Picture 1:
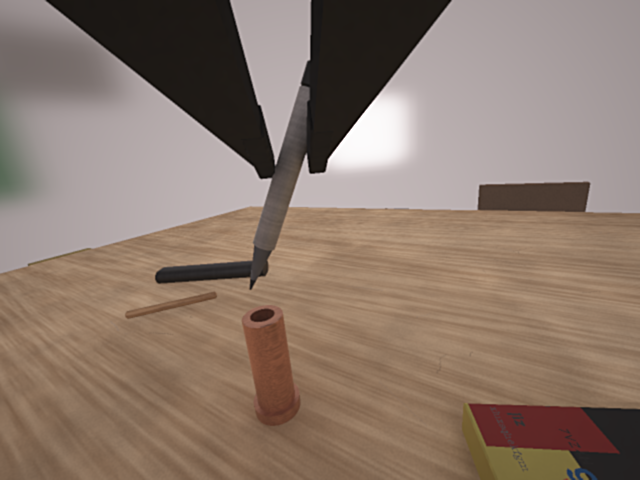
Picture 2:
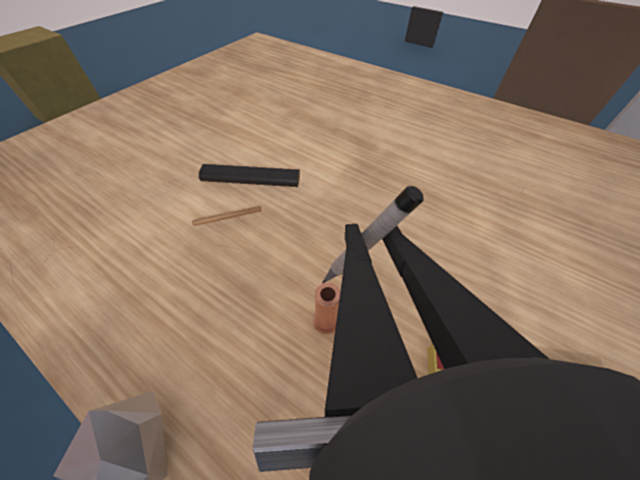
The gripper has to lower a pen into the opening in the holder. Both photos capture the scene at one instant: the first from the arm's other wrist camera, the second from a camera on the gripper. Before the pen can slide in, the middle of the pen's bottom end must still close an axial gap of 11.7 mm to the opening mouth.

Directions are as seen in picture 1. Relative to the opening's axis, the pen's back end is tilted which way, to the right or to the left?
right
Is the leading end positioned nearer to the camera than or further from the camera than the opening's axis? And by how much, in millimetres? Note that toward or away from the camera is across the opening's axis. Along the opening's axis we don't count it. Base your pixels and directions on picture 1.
3.3 mm further
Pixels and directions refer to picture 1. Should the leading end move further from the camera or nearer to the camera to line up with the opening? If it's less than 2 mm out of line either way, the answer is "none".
nearer
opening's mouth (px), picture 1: (262, 315)
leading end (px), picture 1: (250, 289)
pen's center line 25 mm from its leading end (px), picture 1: (266, 237)
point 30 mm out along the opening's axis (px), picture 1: (251, 250)
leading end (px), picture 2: (322, 282)
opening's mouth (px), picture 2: (327, 294)
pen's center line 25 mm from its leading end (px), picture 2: (340, 265)
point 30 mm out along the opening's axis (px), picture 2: (329, 271)
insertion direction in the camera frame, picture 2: [-0.01, 0.60, 0.80]
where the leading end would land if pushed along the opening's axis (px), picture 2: (322, 290)
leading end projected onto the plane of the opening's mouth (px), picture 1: (254, 313)
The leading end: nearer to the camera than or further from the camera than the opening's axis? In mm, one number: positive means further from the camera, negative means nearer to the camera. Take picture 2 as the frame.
+2.2
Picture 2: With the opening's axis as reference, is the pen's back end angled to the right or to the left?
right
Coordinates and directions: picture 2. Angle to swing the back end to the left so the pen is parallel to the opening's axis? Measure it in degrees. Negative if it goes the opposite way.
+25.0
